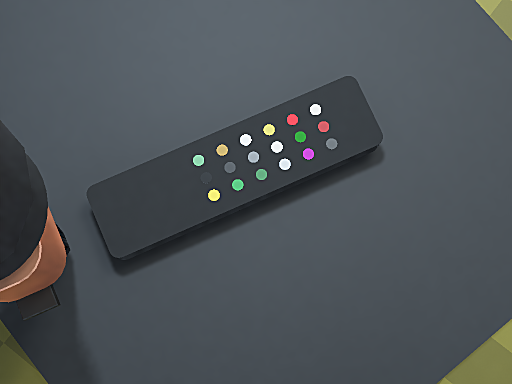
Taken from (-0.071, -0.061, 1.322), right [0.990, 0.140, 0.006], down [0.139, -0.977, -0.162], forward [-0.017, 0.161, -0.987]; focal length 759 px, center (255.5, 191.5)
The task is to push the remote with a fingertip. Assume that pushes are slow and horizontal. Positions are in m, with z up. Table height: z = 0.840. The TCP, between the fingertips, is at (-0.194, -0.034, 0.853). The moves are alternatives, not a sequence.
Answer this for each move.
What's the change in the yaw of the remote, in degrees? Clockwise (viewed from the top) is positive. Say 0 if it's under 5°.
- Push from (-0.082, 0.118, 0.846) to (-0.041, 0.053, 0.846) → 21
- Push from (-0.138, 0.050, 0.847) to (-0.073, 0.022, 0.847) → 0
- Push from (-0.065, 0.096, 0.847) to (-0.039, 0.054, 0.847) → 21
